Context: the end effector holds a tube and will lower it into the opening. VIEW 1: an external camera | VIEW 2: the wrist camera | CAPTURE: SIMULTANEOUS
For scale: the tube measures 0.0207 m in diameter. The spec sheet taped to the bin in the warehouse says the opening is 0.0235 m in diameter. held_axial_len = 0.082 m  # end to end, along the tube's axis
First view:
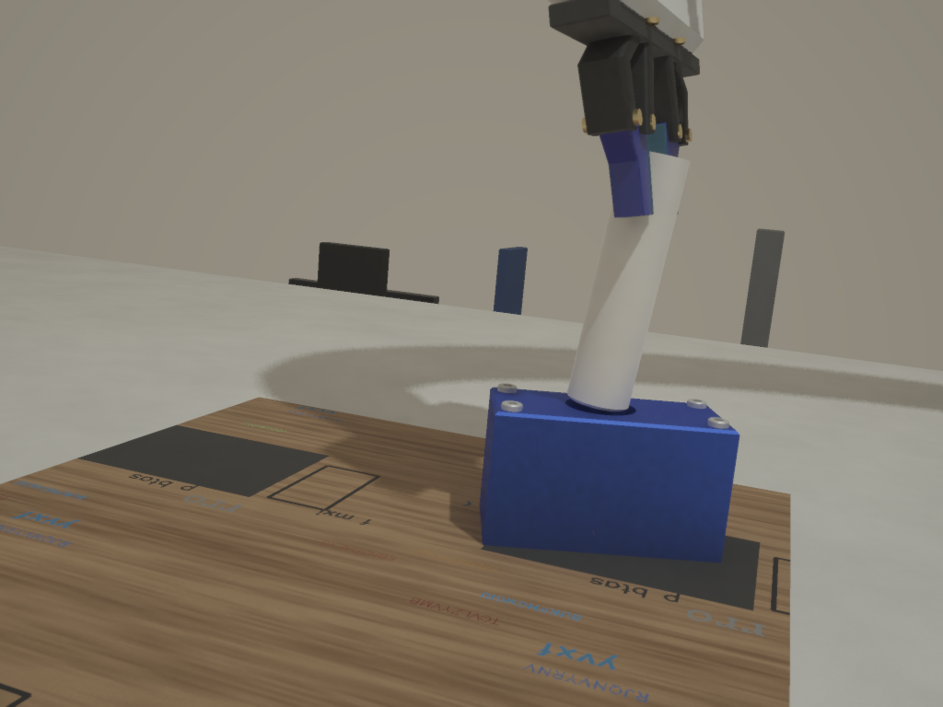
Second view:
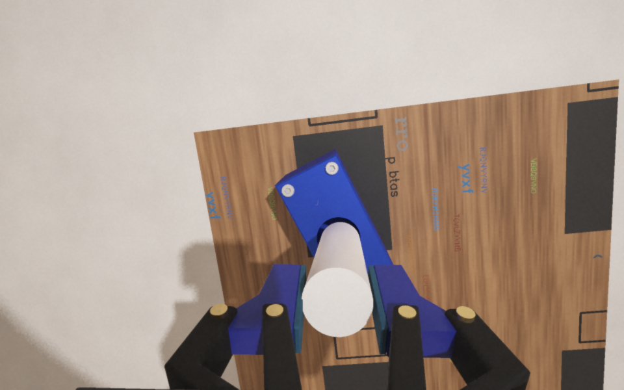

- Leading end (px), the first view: (597, 402)
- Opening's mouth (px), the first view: (600, 406)
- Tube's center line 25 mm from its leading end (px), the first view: (614, 329)
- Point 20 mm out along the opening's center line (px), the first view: (607, 347)
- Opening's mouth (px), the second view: (338, 238)
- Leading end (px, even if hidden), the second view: (340, 241)
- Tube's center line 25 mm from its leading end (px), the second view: (339, 252)
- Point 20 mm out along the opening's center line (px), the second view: (339, 251)
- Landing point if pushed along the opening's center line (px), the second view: (340, 240)
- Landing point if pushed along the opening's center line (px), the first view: (596, 406)
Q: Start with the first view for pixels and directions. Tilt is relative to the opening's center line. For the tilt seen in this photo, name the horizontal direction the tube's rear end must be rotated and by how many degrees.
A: Left, 7°
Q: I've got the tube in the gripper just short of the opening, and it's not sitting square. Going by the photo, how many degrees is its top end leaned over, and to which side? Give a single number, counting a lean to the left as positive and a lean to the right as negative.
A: -7°
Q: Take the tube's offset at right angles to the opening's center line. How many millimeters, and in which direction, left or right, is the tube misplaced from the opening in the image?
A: 1 mm, left
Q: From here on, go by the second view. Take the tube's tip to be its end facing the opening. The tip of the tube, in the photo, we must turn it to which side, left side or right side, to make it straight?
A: left
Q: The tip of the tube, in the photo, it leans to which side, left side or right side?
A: right
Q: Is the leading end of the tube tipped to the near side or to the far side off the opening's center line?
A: Far side
